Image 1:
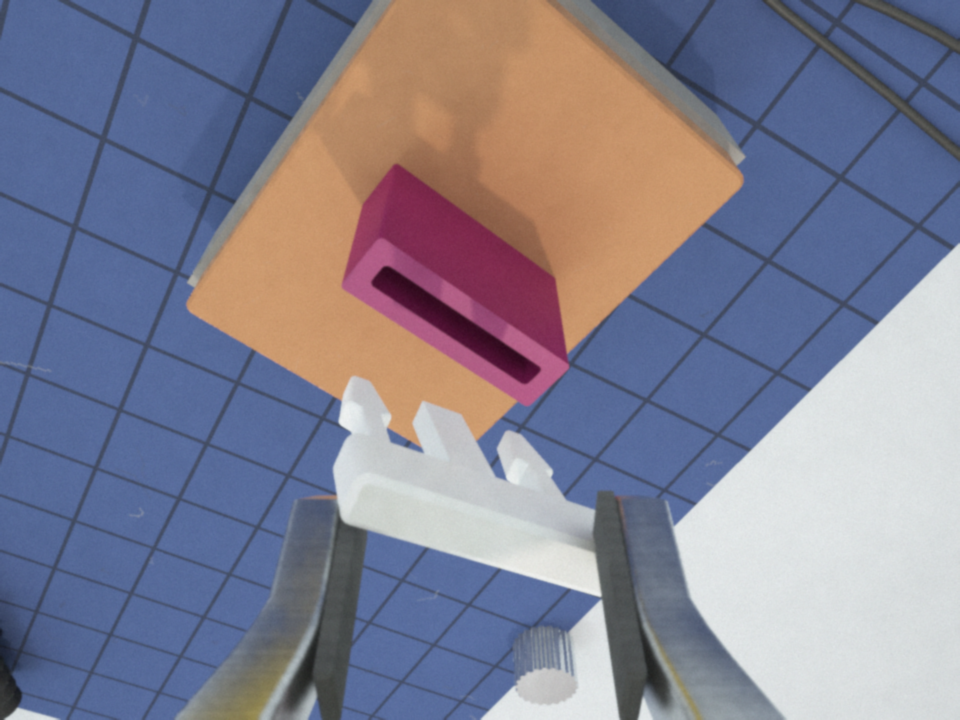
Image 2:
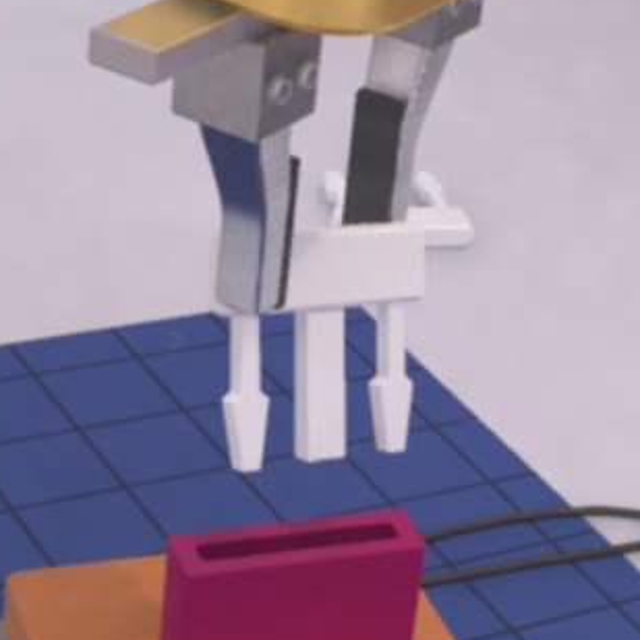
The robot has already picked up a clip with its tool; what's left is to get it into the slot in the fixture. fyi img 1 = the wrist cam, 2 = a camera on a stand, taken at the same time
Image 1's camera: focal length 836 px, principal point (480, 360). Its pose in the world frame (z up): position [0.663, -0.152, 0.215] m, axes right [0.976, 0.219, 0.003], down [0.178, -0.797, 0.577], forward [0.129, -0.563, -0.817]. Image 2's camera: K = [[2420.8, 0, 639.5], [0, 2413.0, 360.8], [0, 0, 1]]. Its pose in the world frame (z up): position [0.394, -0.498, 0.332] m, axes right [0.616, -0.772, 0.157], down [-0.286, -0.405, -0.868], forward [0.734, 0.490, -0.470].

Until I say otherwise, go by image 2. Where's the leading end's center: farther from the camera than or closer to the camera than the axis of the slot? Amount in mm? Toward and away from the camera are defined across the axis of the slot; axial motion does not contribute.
5.5 mm closer

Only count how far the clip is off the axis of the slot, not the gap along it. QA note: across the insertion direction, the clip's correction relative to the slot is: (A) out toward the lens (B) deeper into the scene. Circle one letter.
B

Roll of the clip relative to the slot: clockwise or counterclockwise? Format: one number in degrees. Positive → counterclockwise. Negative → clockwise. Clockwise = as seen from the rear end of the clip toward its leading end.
11

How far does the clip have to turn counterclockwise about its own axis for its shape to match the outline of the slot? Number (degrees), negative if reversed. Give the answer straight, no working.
-11

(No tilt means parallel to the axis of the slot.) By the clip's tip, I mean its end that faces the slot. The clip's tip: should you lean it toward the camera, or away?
away

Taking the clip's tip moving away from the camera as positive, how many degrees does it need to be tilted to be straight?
19°

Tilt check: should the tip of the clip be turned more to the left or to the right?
left

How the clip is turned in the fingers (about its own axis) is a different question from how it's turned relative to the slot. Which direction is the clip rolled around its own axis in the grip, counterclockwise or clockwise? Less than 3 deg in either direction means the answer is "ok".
Clockwise
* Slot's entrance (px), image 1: (459, 327)
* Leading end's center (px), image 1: (436, 417)
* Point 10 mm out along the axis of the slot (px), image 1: (458, 357)
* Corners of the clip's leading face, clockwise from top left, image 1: (352, 374), (524, 435), (513, 456), (341, 398)
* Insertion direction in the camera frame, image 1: [0.00, -0.58, 0.82]
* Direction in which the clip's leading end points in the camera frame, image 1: [-0.24, -0.33, 0.91]
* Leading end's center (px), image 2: (320, 458)
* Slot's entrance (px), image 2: (298, 541)
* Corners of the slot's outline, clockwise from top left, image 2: (193, 545), (390, 522), (400, 537), (202, 561)
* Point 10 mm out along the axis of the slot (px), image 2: (303, 496)
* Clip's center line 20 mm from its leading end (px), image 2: (319, 350)
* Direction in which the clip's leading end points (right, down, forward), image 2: [-0.02, 0.99, 0.17]
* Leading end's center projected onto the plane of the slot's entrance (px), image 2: (308, 558)
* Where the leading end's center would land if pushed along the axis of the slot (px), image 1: (440, 347)
